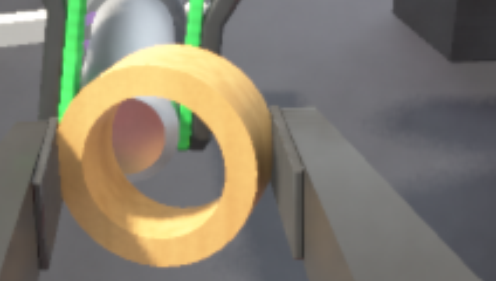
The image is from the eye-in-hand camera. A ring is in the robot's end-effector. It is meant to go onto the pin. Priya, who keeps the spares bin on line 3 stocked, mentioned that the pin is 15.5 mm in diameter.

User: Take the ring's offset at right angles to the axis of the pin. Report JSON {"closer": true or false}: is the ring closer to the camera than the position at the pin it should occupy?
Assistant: {"closer": true}
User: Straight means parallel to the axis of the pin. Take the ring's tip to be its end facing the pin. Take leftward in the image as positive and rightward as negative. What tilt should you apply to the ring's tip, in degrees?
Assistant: 16.8°
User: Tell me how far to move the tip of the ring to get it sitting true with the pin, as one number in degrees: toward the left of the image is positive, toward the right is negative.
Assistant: 16.8°
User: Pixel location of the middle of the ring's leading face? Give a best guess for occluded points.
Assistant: (178, 141)
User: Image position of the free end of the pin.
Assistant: (124, 136)
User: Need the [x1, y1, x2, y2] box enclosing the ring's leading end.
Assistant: [85, 44, 275, 234]
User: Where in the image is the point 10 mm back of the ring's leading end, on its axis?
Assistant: (156, 163)
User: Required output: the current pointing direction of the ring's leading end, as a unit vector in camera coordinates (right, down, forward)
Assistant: [0.36, -0.35, 0.86]
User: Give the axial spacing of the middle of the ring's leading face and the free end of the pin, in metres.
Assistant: 0.0040 m
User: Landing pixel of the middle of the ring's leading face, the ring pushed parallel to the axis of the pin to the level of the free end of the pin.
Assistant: (177, 132)
